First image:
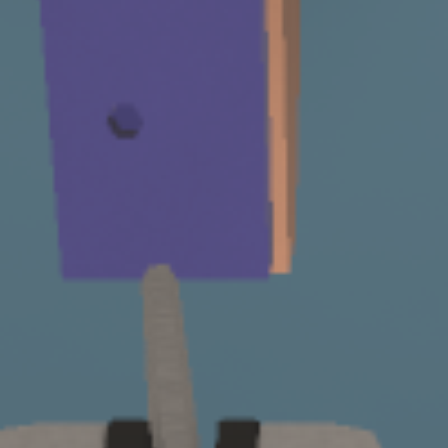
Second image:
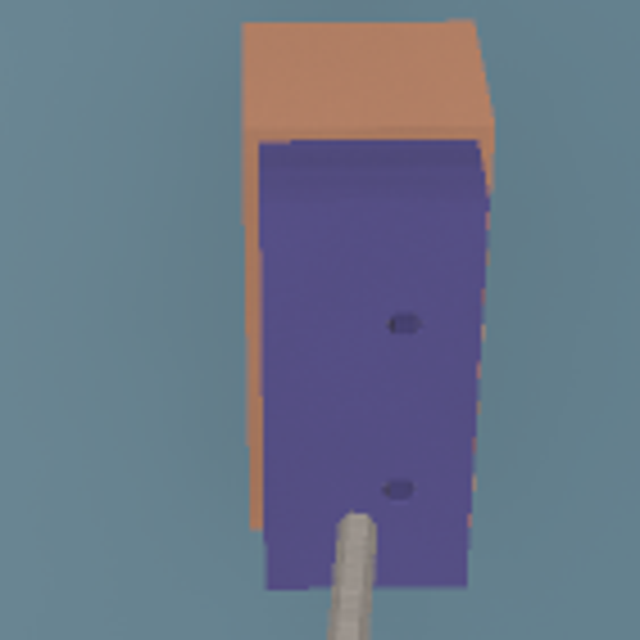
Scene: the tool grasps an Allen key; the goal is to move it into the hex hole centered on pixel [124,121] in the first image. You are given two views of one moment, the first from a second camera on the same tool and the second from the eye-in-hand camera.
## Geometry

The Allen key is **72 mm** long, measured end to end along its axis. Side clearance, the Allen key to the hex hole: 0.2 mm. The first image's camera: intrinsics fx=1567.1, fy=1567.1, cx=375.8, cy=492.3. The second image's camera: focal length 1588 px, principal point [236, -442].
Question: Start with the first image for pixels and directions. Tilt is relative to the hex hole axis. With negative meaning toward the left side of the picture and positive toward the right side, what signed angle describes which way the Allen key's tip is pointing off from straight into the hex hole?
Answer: -9°
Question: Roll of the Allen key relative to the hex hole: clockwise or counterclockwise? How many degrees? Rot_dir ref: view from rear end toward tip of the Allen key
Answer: Hard to tell from this view: somewhere between 19 degrees clockwise and 15 degrees counterclockwise. A closer look or another angle would help.
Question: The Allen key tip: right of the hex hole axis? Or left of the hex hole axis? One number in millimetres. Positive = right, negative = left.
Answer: 6
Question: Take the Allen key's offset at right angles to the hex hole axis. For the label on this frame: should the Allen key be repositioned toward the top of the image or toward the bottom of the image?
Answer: Top
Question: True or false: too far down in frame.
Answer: True
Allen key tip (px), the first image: [159, 279]
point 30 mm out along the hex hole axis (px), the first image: [70, 184]
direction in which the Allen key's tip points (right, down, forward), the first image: [-0.15, -0.39, 0.91]
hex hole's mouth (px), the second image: [405, 326]
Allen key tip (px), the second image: [358, 523]
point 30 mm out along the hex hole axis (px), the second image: [439, 636]
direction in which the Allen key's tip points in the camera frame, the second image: [0.15, -0.39, 0.91]
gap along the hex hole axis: 27 mm
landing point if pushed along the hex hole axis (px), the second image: [339, 258]
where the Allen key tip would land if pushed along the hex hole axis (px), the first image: [192, 210]
